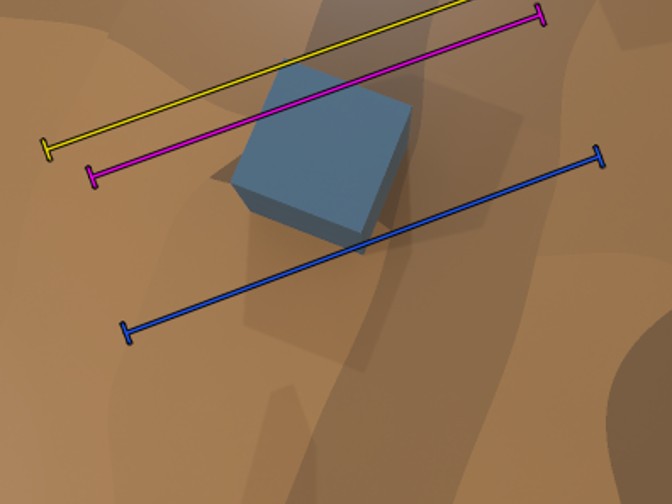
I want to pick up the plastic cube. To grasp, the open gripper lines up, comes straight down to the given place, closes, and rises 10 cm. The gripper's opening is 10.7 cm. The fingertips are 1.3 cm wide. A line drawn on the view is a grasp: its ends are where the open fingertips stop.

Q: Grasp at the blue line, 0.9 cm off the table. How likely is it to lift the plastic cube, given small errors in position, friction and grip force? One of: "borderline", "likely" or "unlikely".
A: unlikely
